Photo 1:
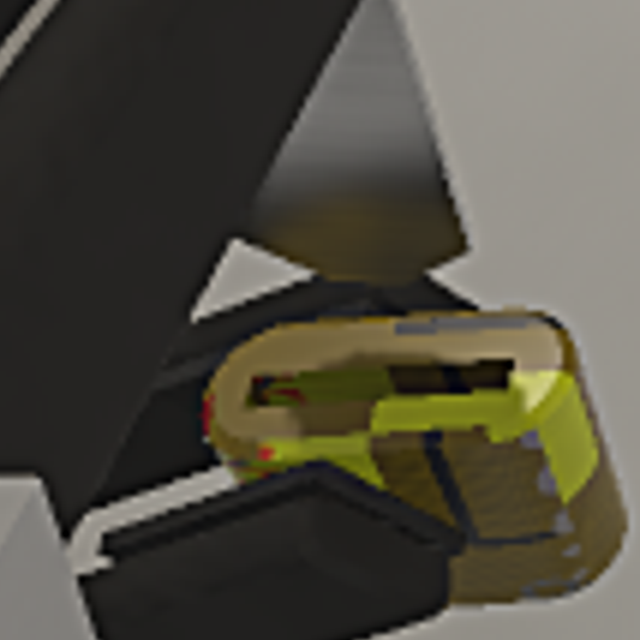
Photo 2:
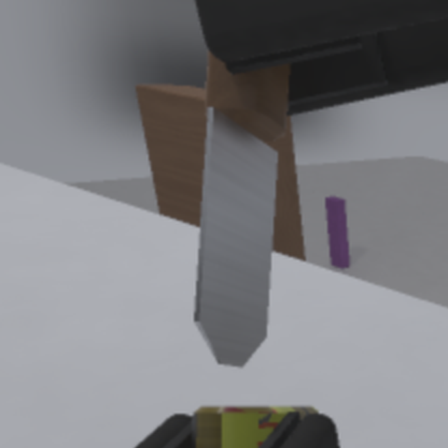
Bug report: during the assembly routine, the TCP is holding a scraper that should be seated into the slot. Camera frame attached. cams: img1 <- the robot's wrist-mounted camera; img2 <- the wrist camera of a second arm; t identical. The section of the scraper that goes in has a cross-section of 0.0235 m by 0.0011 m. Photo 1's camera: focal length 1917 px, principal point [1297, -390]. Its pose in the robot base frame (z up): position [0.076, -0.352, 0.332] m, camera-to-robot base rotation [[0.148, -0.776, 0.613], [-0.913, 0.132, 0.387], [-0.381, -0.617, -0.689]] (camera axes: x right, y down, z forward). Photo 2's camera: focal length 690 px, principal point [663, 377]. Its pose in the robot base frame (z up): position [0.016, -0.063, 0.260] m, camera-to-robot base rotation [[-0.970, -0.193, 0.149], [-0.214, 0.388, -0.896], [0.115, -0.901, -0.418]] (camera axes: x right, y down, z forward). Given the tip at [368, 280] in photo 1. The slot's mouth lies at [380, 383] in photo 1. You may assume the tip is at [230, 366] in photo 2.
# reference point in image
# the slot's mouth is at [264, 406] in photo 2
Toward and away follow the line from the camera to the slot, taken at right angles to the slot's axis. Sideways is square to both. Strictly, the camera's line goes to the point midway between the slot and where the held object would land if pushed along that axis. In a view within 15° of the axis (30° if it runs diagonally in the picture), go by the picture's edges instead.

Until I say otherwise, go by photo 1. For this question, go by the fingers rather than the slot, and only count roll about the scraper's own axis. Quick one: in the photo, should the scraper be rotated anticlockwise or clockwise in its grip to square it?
It should be rotated anticlockwise in its grip.
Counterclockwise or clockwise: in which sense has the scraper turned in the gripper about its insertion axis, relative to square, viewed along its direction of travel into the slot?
Clockwise
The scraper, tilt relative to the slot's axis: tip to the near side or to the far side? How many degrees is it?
2° to the far side
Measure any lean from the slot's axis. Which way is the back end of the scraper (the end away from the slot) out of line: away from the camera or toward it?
Toward it
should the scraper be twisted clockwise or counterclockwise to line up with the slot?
counterclockwise
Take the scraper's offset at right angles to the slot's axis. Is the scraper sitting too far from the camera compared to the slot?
Yes
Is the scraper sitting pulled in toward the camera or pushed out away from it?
Pushed out away from the camera, 6 mm.
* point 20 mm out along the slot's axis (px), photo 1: [334, 281]
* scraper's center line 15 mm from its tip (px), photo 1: [338, 202]
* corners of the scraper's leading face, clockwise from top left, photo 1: [332, 275], [406, 279], [404, 284], [330, 280]
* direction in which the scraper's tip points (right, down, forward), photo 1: [-0.12, 0.74, 0.66]
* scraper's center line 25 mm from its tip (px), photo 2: [237, 253]
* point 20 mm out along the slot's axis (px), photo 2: [266, 315]
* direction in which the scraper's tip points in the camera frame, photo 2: [-0.01, 1.00, -0.08]
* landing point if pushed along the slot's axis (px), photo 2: [229, 406]
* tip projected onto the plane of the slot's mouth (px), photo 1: [387, 323]
